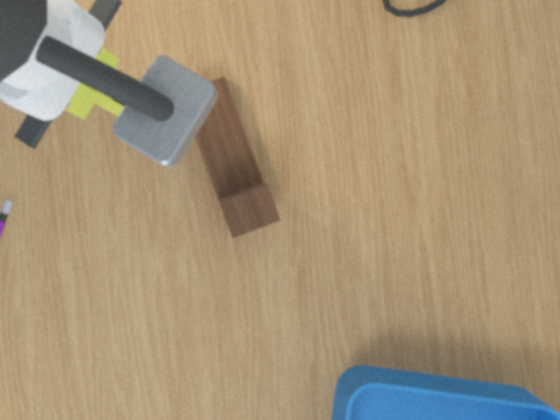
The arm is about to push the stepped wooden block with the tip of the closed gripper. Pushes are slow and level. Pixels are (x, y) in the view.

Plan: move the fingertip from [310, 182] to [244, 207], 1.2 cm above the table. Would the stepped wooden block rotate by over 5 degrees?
Yes.
